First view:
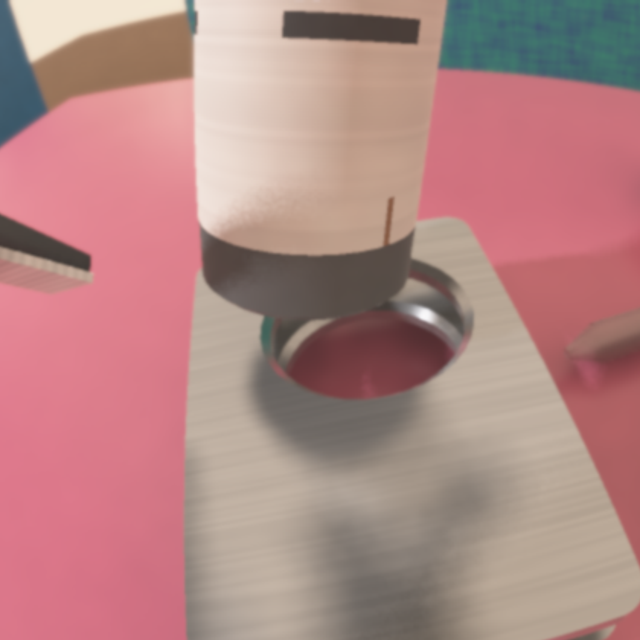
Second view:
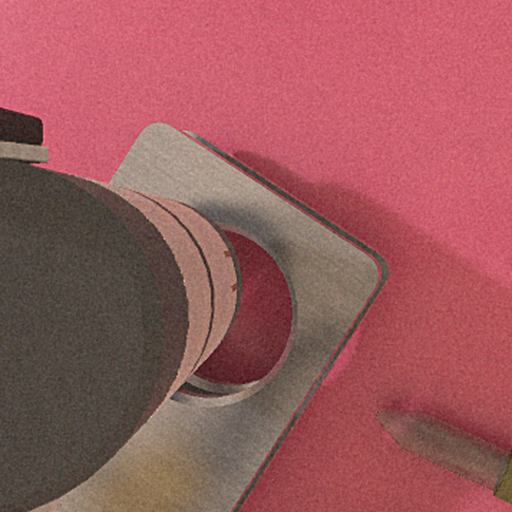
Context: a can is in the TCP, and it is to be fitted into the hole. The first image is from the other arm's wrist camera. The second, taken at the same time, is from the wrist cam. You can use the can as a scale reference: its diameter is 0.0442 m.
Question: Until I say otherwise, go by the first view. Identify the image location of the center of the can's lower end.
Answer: (305, 271)
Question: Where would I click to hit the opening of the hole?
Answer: (365, 317)
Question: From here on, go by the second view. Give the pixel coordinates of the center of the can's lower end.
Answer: (150, 286)
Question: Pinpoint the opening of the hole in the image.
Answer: (206, 313)
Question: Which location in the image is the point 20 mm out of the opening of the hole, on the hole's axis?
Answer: (171, 323)
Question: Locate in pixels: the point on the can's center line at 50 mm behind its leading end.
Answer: (87, 305)
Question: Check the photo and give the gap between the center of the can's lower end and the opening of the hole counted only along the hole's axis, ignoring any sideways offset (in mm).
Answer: 14.1 mm
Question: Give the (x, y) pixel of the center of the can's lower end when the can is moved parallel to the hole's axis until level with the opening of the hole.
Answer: (176, 282)
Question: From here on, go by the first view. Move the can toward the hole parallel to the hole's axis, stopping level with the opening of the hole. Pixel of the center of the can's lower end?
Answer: (315, 319)
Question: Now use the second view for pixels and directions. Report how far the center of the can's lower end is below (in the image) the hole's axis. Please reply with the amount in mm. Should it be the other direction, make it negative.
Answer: -9.9
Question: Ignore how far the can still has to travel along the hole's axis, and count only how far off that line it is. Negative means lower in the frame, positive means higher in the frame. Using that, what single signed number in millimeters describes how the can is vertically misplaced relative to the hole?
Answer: +9.9 mm
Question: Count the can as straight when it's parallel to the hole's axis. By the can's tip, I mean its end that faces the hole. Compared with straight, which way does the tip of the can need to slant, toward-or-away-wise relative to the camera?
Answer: Toward the camera
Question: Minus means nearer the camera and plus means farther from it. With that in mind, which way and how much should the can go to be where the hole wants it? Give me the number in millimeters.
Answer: -6.3 mm
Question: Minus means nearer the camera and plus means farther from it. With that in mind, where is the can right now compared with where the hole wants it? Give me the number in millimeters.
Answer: +6.3 mm
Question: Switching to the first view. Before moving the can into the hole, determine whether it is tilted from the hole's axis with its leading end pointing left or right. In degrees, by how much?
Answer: left, 12°
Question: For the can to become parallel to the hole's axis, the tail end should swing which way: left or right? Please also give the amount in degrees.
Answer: left, 12°
